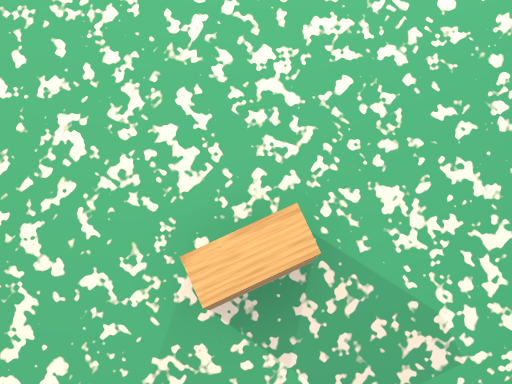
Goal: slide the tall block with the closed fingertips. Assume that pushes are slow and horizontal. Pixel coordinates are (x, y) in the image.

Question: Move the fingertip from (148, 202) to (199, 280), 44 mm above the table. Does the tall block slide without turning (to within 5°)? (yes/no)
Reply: no
